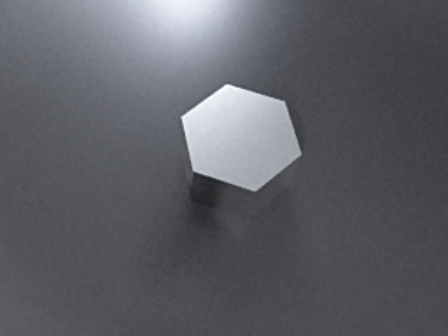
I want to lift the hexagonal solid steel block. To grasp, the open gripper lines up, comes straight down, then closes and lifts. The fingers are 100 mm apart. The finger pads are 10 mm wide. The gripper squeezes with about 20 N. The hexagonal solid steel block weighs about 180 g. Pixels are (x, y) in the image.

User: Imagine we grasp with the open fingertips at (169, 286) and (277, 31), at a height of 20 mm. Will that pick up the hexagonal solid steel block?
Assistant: Yes
